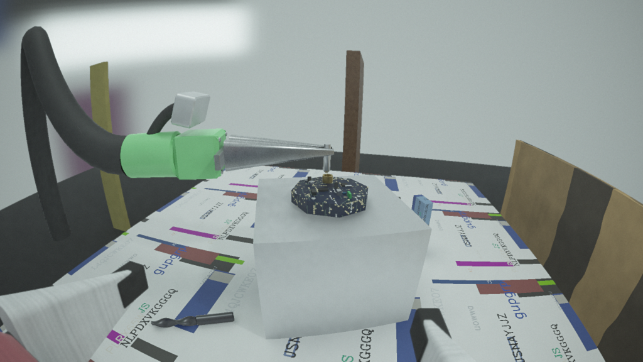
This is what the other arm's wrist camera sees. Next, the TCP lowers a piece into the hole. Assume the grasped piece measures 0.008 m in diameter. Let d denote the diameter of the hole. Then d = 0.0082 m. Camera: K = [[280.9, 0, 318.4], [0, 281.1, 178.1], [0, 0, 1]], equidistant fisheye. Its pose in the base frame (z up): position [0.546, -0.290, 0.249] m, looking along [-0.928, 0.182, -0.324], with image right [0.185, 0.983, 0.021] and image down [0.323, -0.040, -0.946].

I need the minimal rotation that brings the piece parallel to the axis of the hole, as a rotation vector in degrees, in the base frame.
[0, -1, 0]
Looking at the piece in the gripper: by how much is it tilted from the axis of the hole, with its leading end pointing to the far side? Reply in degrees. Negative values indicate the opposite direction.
1
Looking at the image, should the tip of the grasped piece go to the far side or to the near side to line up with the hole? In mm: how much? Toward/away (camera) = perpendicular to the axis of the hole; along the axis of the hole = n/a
Hard to tell from this view: somewhere between 12.0 mm to the near side and 3.0 mm to the far side. I'd look again from closer, or from another side.
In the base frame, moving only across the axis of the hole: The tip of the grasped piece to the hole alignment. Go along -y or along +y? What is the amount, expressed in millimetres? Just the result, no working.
+y, 1.1 mm
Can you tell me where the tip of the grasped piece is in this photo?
(326, 172)
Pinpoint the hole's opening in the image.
(327, 175)
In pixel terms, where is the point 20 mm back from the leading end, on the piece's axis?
(327, 156)
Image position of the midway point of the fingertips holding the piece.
(332, 150)
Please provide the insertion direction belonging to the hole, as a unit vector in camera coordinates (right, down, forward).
[-0.02, 0.95, 0.32]
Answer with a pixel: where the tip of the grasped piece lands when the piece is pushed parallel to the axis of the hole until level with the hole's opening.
(326, 174)
